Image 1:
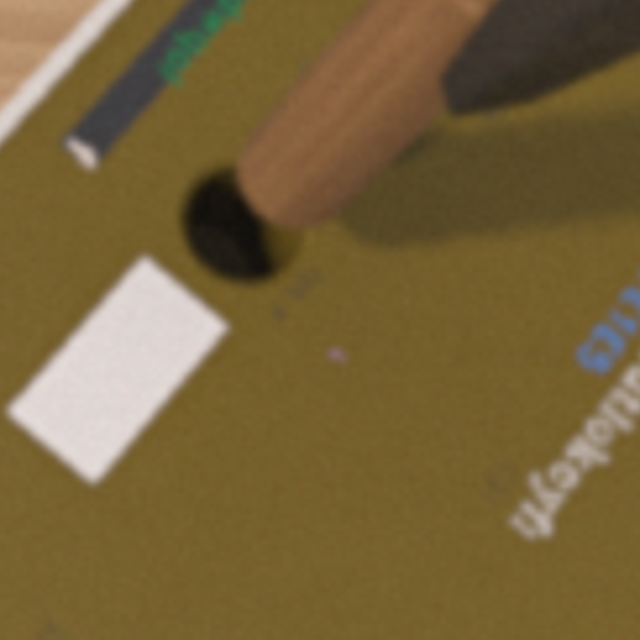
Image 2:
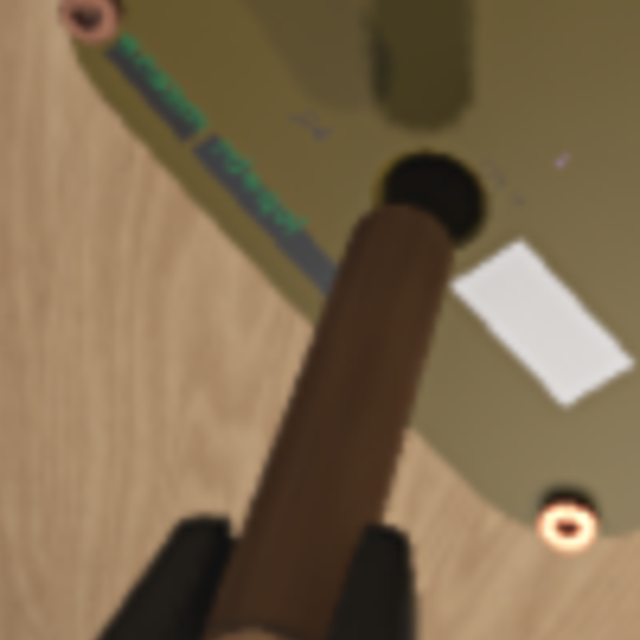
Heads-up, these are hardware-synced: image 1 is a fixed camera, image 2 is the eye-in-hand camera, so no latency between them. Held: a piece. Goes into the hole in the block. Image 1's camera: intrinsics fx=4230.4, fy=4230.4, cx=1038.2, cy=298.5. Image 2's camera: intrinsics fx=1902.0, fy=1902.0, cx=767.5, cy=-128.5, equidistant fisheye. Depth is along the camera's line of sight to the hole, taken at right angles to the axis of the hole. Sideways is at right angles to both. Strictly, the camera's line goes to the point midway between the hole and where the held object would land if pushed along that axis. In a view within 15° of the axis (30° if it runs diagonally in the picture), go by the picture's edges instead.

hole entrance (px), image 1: [247, 221]
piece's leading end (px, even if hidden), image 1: [294, 174]
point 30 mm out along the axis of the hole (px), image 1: [350, 106]
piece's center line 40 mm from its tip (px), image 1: [450, 7]
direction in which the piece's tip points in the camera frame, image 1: [-0.41, 0.25, 0.88]
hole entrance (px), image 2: [430, 201]
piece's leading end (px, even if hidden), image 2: [402, 247]
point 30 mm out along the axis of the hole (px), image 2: [366, 404]
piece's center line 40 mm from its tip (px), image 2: [301, 563]
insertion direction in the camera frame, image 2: [0.00, -0.33, 0.94]
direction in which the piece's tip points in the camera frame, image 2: [0.00, -0.33, 0.95]
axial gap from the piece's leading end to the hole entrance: 10.0 mm
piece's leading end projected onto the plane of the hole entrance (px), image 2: [422, 188]
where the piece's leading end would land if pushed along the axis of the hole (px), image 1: [262, 210]

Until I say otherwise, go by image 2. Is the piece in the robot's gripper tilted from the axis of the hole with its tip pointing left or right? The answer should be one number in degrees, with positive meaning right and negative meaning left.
0
